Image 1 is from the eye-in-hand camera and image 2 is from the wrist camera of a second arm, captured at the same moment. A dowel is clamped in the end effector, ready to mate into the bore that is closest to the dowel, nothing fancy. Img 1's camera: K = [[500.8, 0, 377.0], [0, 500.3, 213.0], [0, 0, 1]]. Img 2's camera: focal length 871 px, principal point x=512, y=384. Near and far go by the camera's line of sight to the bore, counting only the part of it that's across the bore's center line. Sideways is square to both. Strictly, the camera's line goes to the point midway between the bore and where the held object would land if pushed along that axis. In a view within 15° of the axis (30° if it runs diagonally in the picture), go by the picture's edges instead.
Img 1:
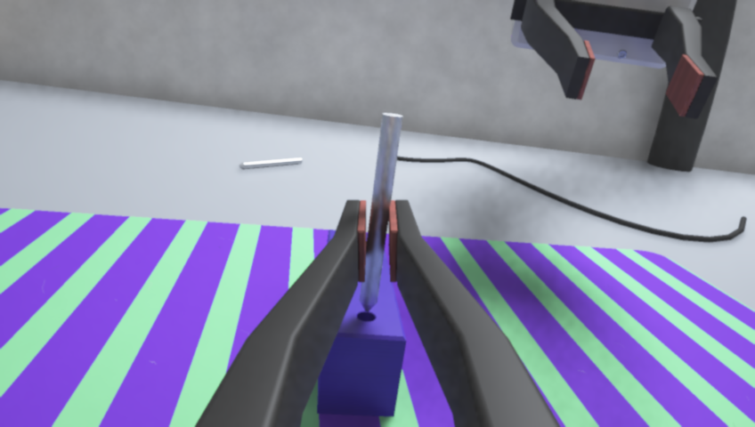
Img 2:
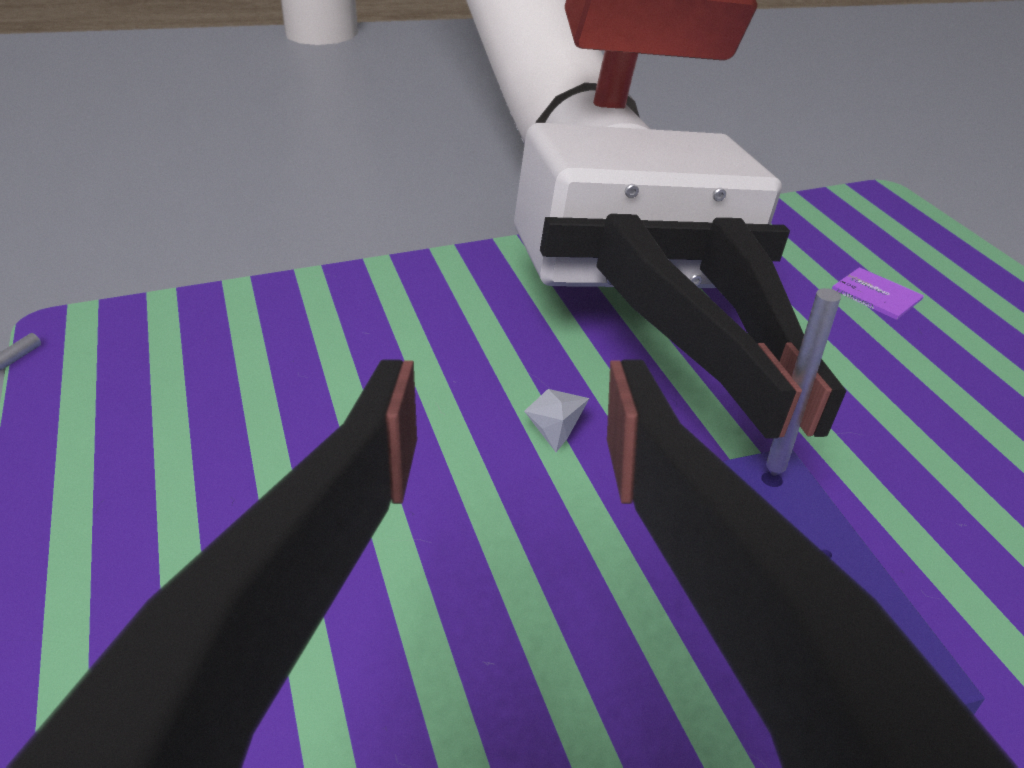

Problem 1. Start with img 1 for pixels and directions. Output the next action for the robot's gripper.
It's lined up and straight, so slide it straight in.
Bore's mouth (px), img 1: x=366, y=316
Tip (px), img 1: x=367, y=310
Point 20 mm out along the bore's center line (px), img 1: x=373, y=260
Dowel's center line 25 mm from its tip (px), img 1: x=376, y=239
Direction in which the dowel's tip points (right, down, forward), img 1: [-0.12, 0.94, 0.31]
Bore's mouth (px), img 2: x=772, y=478
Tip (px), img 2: x=773, y=474
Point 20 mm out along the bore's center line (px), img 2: x=787, y=429
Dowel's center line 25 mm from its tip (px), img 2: x=793, y=410
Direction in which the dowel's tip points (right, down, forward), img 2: [-0.02, 0.77, 0.64]
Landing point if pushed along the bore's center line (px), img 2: x=772, y=479
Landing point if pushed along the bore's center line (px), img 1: x=366, y=316
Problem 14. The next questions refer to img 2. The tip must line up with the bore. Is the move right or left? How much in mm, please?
0 mm
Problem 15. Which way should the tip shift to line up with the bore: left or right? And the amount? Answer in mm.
0 mm
